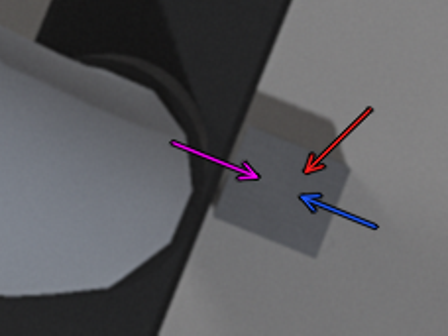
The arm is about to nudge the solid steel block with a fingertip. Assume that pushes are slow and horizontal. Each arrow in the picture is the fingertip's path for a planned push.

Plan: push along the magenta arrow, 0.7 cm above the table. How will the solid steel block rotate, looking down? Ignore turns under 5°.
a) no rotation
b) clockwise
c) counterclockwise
a
